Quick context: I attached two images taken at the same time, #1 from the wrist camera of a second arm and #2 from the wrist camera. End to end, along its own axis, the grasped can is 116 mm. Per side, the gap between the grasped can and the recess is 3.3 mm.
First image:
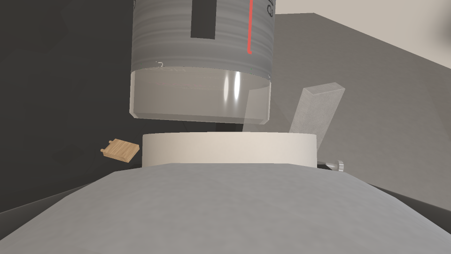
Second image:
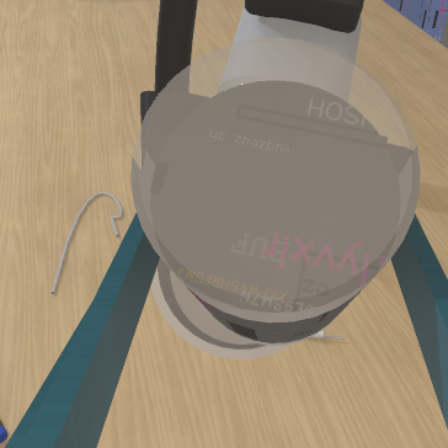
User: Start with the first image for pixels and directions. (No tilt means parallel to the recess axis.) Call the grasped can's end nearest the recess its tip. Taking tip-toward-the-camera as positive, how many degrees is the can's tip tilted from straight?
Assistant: -6 degrees

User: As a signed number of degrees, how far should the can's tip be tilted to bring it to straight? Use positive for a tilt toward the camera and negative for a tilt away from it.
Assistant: +6°

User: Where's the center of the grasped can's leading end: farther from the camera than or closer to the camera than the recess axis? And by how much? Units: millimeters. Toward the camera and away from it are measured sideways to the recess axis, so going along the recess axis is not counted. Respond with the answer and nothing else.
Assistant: 0 mm

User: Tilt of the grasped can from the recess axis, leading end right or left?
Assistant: left

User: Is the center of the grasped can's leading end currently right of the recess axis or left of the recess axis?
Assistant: left

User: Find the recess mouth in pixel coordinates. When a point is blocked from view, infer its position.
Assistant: (229,136)

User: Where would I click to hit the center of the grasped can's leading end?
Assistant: (200,121)

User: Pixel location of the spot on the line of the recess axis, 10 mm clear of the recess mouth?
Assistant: (229,113)

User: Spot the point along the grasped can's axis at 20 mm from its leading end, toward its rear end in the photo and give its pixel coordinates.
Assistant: (203,75)

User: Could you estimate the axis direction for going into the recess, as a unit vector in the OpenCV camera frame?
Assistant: [0.00, 1.00, -0.07]

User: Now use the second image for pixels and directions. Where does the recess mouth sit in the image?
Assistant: (242,259)

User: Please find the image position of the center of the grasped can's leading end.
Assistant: (274,262)

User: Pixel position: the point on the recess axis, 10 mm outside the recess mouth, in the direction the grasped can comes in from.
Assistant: (241,257)

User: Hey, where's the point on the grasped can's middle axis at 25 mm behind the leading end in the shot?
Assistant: (274,249)

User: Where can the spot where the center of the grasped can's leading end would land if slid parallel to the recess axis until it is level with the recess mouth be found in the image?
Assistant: (274,263)

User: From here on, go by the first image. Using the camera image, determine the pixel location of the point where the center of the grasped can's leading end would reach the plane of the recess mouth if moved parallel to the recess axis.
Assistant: (200,135)

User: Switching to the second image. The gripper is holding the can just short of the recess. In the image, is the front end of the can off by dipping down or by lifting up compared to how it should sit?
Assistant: down

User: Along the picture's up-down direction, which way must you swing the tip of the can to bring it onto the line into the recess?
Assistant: Upward
